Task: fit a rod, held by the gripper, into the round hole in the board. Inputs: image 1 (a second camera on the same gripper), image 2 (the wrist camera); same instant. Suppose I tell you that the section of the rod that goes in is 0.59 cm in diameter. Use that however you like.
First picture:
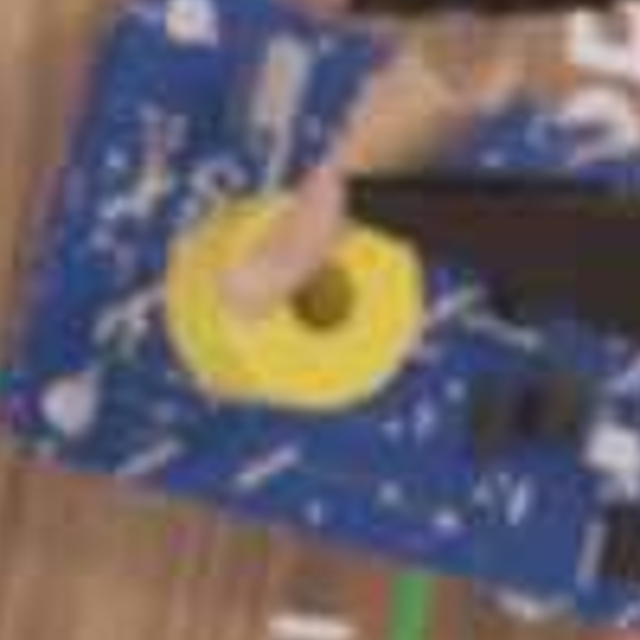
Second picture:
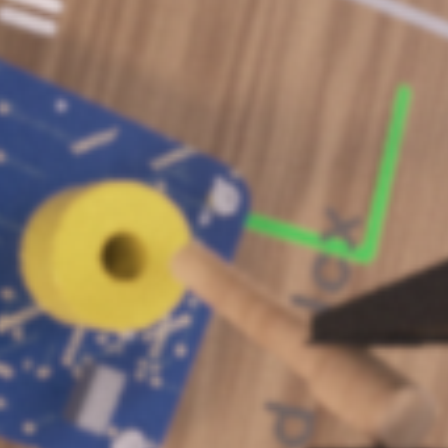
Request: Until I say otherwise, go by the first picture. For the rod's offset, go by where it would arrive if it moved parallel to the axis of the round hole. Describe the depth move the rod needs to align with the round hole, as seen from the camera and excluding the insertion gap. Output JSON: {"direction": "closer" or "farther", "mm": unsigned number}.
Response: {"direction": "farther", "mm": 8.8}
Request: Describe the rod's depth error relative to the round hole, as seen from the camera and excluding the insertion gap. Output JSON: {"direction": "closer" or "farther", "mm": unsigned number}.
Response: {"direction": "closer", "mm": 8.8}
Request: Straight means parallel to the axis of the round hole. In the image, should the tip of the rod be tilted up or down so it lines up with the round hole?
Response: up
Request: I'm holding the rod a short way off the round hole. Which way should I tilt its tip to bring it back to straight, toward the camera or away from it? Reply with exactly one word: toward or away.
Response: toward
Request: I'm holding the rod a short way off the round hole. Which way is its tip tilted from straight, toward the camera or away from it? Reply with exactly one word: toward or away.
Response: away
